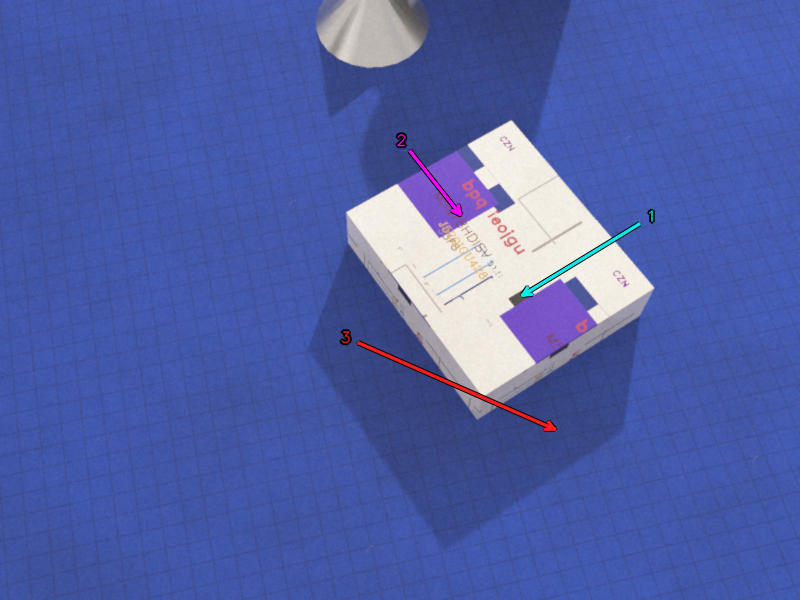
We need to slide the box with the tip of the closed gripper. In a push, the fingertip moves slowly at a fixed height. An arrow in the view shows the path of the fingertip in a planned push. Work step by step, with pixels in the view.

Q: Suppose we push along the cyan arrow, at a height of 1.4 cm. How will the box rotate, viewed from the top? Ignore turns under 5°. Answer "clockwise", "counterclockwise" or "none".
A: Center of mass: (494, 264)
Path: (639, 223) to (522, 295)
Looking along the push, its line passes 1.9 cm left of the center of mass.
Pushing on the left turns it clockwise.
Answer: clockwise
